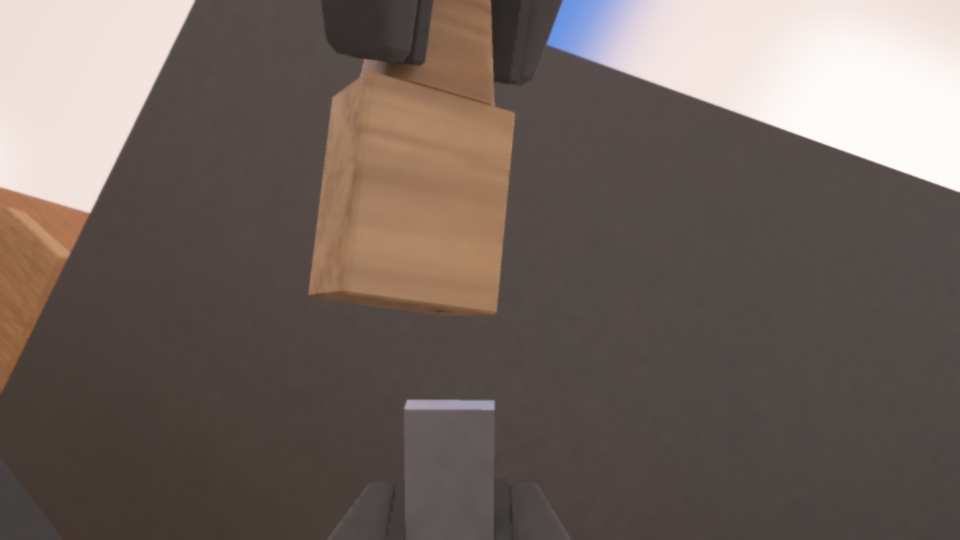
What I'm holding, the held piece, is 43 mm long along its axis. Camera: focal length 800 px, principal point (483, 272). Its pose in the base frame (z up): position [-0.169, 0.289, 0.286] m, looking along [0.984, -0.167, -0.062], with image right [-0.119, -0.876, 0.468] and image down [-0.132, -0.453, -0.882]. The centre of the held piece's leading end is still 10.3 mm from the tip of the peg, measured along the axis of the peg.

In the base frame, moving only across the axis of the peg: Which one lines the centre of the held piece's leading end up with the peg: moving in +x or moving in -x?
-x
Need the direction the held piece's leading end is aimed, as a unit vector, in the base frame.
[-0.24, -0.34, -0.91]
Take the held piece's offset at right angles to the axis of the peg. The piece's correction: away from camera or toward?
Toward the camera.
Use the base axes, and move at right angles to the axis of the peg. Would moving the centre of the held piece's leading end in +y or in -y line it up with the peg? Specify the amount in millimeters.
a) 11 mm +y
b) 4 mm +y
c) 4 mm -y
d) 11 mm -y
c
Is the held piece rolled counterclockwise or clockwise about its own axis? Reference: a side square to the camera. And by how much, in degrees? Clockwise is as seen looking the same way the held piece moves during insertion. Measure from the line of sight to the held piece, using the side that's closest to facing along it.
counterclockwise, 24°
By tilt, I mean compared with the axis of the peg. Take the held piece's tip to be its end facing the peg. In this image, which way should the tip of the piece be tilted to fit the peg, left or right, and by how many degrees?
Right, 6 degrees
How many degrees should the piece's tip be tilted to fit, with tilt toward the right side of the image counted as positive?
6°
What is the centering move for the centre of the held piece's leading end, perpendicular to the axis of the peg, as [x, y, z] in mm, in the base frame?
[-1.5, -4.3, 2.3]
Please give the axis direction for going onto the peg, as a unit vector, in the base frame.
[0.01, -0.47, -0.88]
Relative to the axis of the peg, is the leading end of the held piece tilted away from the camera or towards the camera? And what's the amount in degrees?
towards, 15°
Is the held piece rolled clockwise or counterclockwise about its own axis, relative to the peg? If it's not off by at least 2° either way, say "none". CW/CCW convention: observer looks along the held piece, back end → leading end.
counterclockwise
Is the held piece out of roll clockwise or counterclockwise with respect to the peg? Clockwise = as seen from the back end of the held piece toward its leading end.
counterclockwise
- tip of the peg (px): (450, 404)
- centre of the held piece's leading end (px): (401, 306)
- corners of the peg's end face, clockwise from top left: (407, 399), (494, 400), (494, 409), (403, 409)
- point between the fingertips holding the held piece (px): (437, 71)
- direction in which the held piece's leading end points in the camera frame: [-0.09, 0.99, -0.12]
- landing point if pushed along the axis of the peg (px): (403, 402)
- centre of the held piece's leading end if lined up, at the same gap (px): (449, 308)
